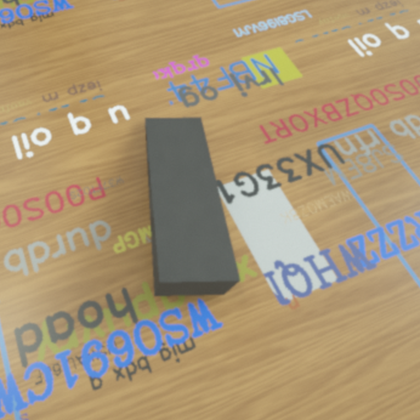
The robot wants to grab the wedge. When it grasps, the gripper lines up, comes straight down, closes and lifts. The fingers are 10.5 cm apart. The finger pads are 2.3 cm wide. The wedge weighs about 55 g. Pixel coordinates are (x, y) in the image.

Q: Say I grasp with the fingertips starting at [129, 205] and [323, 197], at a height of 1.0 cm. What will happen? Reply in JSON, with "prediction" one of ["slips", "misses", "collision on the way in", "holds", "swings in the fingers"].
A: {"prediction": "holds"}
